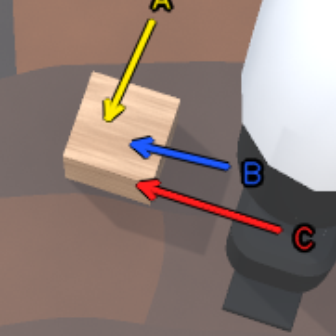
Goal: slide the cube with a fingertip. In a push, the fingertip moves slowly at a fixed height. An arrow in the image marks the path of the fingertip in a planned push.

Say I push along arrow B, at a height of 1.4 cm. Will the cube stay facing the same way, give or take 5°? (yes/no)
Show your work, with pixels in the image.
The push goes from (226, 166) to (134, 144).
In the image, it goes mostly left.
The center of mass is at (121, 139).
The push's line passes through the center of mass.
Pushing left, through the center of mass, slides it with almost no turn.
Answer: yes
